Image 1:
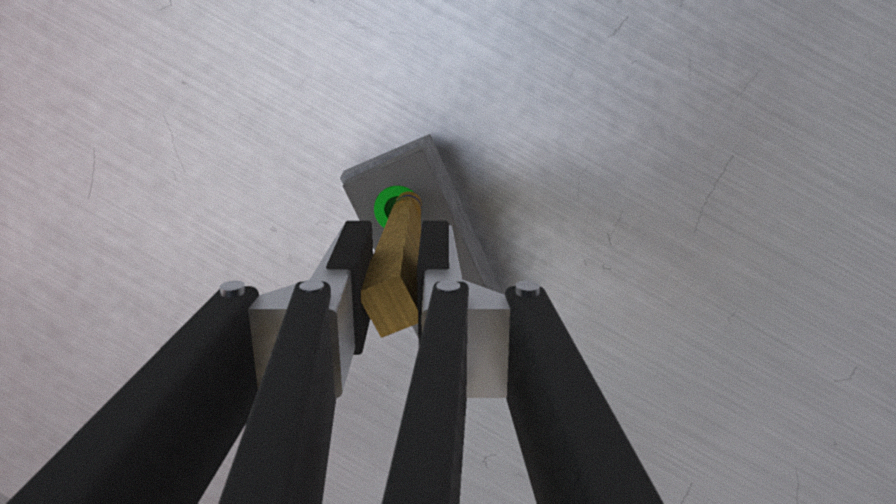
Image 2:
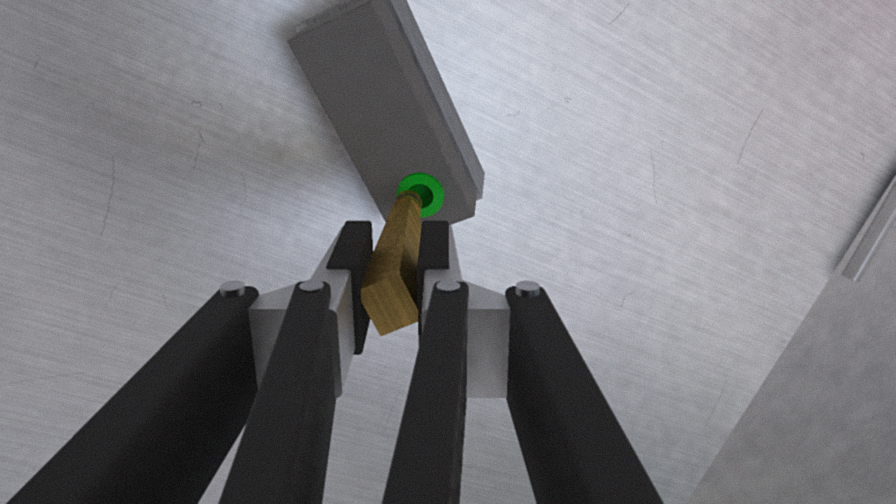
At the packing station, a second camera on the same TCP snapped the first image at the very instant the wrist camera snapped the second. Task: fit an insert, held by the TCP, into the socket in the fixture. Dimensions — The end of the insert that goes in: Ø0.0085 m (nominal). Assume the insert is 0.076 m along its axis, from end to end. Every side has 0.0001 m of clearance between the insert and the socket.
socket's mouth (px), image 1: (397, 209)
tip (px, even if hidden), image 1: (408, 203)
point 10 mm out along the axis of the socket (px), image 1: (397, 214)
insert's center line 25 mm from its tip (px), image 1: (404, 229)
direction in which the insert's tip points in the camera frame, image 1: [0.00, -0.37, 0.93]
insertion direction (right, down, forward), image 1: [-0.08, -0.23, 0.97]
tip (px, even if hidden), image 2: (408, 202)
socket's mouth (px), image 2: (420, 196)
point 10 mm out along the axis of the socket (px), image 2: (416, 209)
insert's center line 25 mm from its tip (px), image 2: (403, 228)
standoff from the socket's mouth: 0.8 mm
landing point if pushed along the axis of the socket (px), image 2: (408, 201)
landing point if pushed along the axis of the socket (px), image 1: (408, 203)
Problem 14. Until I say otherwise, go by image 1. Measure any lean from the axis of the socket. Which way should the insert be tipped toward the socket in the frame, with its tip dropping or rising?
dropping
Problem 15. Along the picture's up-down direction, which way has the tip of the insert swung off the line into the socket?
Upward
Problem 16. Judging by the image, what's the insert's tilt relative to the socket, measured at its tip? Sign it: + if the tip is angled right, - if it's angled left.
5°
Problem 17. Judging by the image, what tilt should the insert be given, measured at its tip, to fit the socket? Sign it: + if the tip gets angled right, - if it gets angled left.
-5°
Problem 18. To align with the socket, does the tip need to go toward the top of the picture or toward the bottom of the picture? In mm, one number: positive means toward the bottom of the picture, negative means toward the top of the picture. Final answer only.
2.0
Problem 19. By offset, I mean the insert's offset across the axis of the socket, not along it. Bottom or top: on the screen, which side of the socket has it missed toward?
top
